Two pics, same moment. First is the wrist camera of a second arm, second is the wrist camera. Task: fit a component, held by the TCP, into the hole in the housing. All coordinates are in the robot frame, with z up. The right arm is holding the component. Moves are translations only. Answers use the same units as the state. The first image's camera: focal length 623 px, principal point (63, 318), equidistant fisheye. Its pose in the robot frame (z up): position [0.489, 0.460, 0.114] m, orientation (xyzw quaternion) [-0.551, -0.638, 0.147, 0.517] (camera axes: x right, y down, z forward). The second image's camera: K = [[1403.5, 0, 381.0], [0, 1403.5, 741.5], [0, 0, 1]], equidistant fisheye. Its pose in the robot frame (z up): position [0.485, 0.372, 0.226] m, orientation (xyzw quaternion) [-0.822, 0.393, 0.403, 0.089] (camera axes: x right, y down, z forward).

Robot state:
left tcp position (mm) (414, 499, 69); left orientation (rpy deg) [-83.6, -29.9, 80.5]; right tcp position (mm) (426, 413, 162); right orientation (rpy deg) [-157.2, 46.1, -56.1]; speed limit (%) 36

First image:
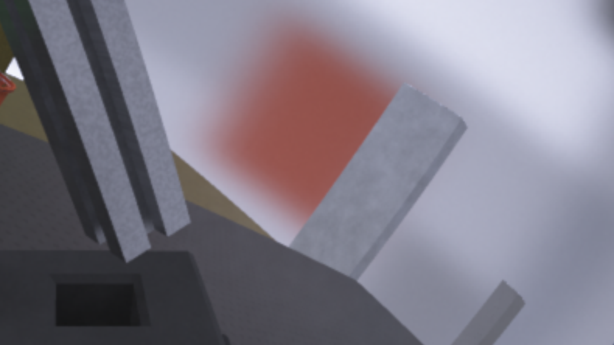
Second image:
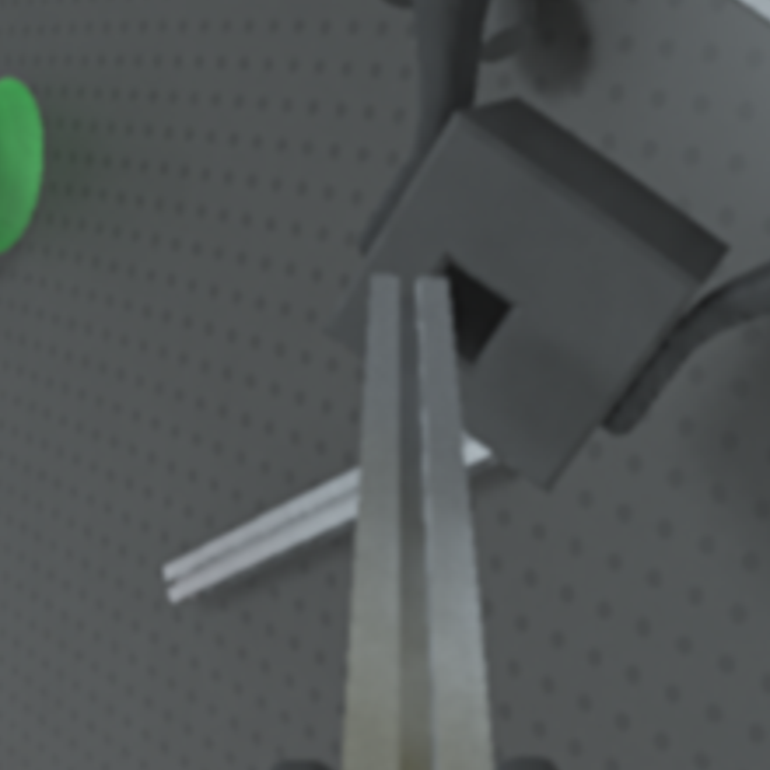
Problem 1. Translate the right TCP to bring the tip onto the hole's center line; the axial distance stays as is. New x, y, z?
(425, 409, 160)
